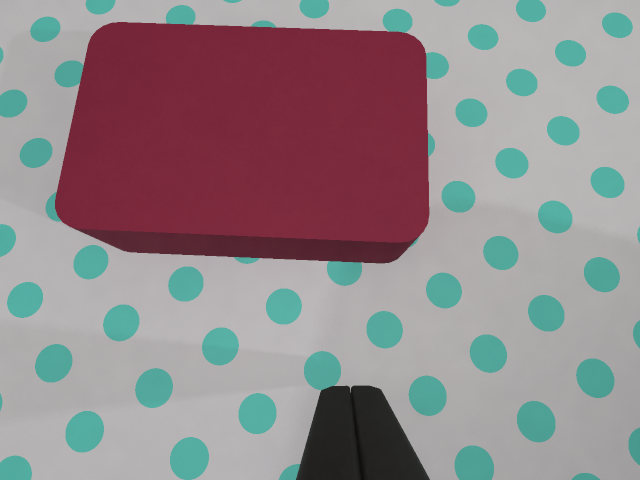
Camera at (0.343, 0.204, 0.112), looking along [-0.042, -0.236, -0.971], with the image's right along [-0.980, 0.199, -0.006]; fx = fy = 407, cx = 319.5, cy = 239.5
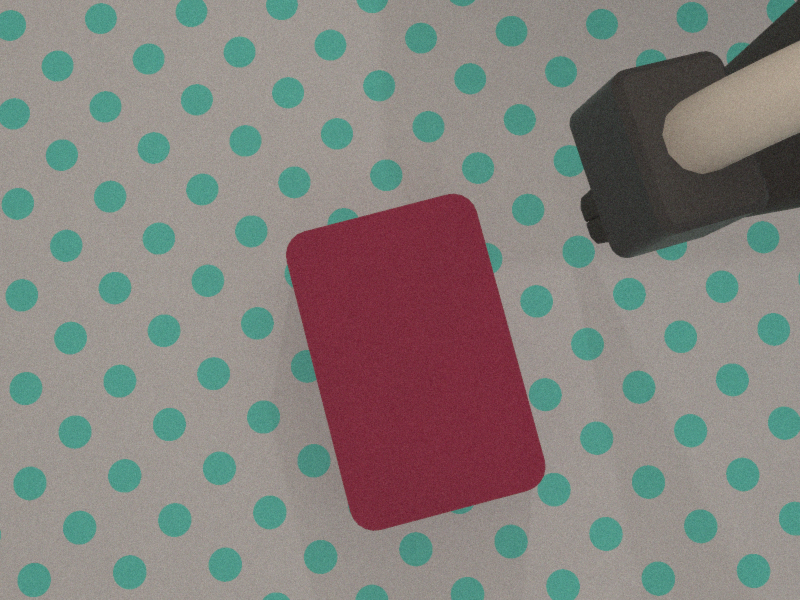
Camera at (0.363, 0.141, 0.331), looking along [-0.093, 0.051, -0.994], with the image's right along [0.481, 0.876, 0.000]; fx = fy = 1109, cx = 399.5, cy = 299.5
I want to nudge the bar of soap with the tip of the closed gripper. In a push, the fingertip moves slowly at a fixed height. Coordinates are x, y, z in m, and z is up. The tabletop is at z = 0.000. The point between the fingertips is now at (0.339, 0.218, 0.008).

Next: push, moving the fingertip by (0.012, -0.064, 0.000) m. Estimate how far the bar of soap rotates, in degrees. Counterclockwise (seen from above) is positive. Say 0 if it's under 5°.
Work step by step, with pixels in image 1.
The push goes from (350, 393) to (258, 163).
In image 1, it goes mostly up.
The center of mass is at (257, 148). Projected to the push's height, it's at (259, 156).
The push's line passes through the center of mass.
Pushing up, through the center of mass, slides it with almost no turn.
Answer: 0

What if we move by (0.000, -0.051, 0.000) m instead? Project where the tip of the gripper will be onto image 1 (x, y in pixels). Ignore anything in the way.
(309, 197)
